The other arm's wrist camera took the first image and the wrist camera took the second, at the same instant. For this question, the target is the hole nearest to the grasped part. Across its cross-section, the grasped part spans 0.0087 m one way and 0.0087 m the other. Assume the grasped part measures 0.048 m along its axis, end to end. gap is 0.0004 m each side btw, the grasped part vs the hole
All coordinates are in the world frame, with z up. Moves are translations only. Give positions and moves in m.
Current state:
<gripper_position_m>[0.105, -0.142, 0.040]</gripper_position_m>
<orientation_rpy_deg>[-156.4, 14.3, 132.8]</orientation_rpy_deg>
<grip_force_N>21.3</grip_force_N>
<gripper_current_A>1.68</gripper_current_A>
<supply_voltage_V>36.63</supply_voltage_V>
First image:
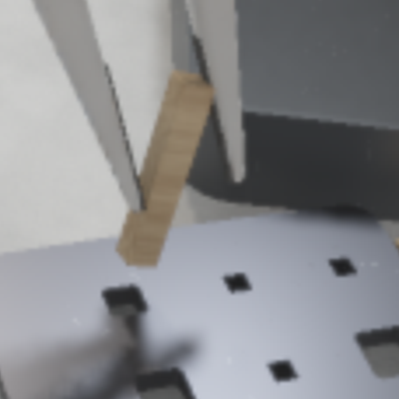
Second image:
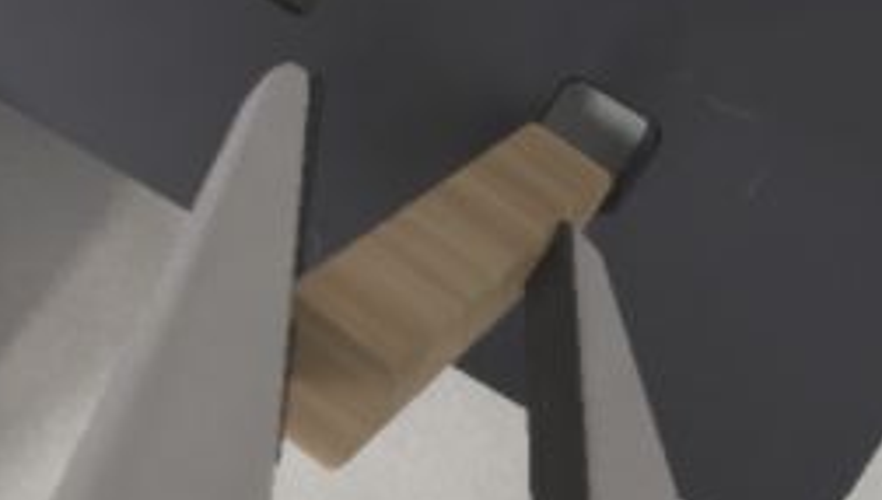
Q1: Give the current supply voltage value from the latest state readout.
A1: 36.63 V

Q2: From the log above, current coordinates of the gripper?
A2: [0.105, -0.142, 0.040]

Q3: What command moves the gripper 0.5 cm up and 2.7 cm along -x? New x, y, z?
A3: [0.078, -0.142, 0.045]
